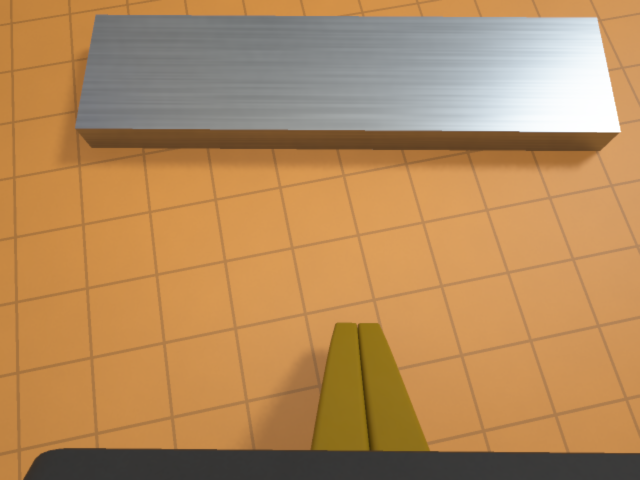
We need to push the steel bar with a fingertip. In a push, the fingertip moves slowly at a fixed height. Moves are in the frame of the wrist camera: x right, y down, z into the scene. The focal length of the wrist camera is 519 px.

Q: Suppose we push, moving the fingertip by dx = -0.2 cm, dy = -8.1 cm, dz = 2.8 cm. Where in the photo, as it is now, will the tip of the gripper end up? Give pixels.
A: (345, 75)

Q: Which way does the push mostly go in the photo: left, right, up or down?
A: up

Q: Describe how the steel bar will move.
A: It slides along with almost no turn.
